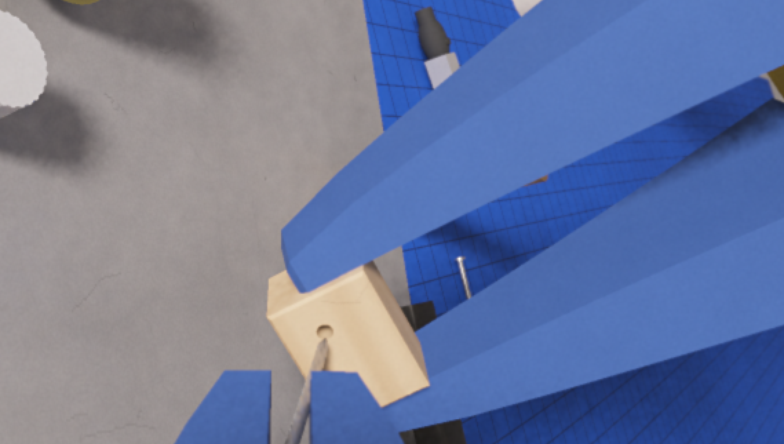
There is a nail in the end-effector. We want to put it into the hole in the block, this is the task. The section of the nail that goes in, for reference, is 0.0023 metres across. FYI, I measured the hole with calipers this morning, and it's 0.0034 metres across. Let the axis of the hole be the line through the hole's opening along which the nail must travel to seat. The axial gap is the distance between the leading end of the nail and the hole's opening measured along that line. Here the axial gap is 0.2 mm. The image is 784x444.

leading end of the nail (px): [325, 338]
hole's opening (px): [325, 331]
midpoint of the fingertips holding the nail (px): [290, 407]
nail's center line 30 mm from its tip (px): [299, 420]
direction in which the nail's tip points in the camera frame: [0.17, -0.24, 0.96]
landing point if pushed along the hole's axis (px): [325, 337]
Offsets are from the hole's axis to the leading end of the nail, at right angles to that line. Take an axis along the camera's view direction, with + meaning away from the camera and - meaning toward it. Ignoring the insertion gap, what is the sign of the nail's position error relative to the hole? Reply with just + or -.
+
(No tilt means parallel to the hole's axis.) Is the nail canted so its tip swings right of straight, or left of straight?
Right
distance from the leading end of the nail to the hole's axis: 1.3 mm
